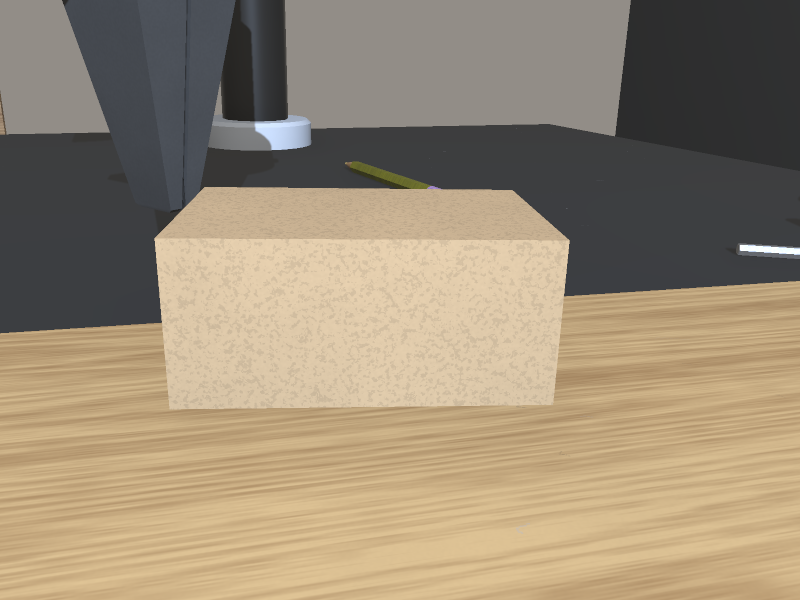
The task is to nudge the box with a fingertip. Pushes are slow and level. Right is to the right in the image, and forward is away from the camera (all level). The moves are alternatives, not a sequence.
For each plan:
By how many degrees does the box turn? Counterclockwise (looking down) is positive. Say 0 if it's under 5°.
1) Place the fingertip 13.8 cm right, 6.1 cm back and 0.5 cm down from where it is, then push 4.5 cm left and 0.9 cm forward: 0
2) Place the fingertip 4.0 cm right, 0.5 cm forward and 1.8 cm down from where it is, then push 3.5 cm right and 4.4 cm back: -21
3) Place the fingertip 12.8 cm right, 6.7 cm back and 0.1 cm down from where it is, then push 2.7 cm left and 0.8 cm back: -15
